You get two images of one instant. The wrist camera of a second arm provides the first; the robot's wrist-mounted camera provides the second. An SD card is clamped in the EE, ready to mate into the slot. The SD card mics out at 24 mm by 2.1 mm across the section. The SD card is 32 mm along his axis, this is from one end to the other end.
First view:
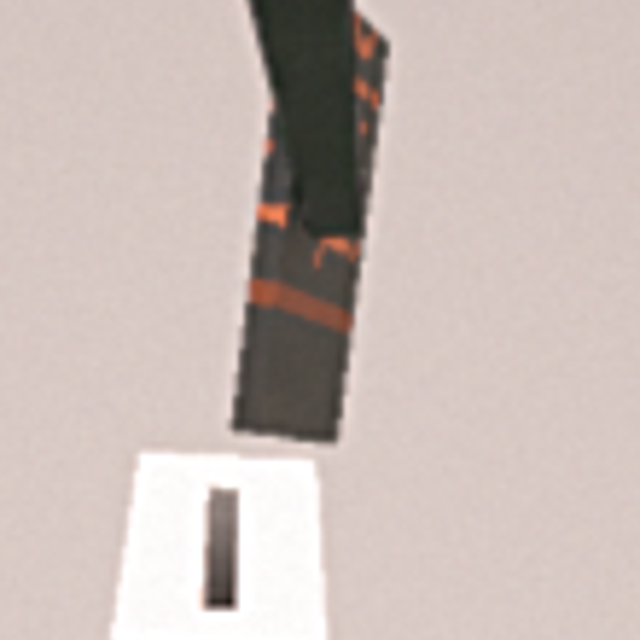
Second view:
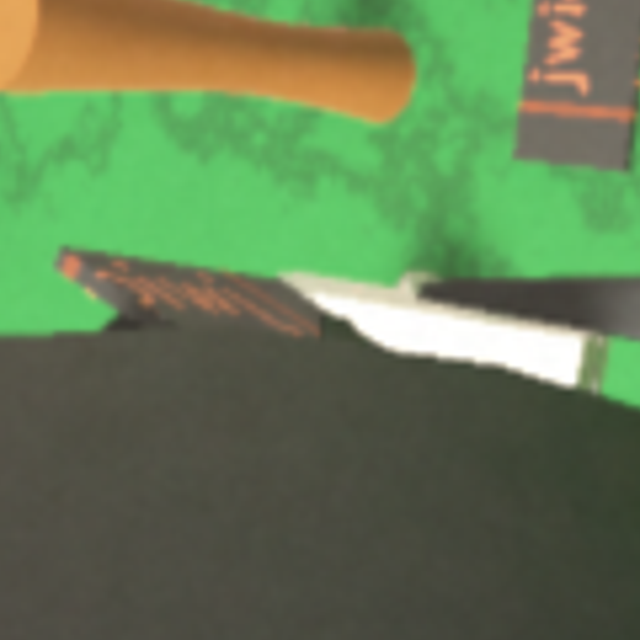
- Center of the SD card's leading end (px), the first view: (287, 439)
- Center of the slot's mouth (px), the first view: (223, 542)
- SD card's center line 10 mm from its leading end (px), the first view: (304, 306)
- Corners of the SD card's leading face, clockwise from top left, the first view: (229, 431), (258, 435), (338, 446), (313, 443)
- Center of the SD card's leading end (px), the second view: (363, 342)
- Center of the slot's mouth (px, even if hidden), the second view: (391, 382)
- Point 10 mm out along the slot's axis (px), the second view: (365, 392)
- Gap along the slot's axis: 8 mm
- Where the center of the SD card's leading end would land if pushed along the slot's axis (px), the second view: (385, 336)
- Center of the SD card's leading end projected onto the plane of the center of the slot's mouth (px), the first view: (282, 537)
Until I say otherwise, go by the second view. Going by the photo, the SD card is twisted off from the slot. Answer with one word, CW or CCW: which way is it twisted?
CW
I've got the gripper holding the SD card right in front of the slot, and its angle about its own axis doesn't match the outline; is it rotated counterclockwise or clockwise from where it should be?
It's rotated 17° clockwise from where it should be.
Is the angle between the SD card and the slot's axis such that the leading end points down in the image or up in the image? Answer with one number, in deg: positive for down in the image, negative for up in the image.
+13
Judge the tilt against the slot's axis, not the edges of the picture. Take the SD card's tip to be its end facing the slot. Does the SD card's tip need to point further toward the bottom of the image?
No
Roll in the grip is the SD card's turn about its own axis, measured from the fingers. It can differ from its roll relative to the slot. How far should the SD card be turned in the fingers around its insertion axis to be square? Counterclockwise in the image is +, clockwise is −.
26°
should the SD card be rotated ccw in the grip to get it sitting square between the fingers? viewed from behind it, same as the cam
yes
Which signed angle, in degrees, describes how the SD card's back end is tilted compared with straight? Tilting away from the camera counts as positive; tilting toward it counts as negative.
+16°
